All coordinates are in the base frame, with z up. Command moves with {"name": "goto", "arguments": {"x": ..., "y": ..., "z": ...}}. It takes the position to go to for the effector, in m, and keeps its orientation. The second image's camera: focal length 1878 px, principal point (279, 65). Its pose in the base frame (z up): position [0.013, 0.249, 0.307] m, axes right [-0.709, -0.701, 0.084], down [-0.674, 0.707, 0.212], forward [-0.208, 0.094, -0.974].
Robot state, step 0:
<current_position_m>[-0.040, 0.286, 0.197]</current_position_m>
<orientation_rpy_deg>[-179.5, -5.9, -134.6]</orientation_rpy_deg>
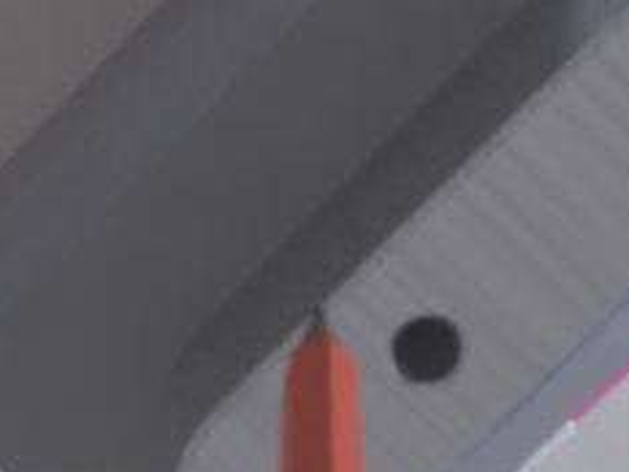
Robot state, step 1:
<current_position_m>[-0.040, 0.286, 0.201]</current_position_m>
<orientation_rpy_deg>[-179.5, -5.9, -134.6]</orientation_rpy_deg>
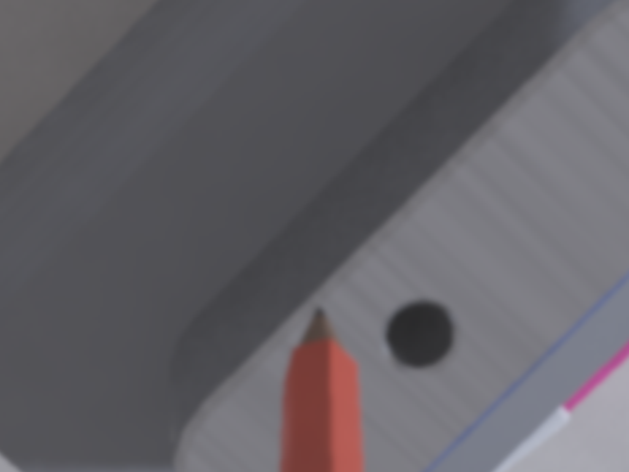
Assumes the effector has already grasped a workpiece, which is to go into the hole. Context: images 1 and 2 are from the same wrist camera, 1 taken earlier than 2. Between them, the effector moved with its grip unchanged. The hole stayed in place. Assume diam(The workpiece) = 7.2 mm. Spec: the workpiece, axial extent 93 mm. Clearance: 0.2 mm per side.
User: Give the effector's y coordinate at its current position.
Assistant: 0.286

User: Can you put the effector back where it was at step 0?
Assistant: {"name": "goto", "arguments": {"x": -0.040, "y": 0.286, "z": 0.197}}
